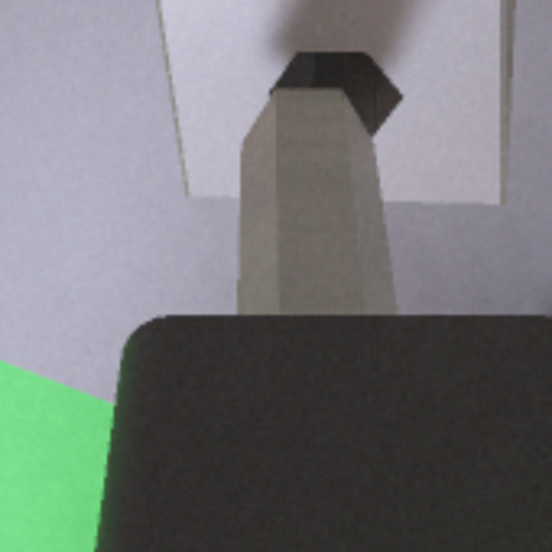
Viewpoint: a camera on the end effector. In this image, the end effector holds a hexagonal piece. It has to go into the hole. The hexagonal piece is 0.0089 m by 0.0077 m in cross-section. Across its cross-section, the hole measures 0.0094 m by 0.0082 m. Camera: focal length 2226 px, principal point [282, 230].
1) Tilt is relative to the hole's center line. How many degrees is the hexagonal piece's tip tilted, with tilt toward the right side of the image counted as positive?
-4°
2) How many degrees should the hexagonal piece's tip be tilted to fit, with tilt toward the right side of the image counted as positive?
4°
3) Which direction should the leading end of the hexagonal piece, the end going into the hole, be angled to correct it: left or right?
right
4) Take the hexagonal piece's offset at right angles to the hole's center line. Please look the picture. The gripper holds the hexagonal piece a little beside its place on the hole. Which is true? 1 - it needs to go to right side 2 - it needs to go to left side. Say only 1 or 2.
1
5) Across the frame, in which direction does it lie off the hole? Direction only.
left
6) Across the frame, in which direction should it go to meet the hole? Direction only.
right
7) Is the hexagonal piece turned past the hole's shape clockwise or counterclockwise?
clockwise
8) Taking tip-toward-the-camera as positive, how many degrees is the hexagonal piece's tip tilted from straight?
-27 degrees
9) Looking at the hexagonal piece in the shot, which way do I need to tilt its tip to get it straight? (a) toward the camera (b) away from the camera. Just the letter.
a
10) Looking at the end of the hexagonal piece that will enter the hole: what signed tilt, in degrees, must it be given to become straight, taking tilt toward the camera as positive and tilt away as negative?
27°
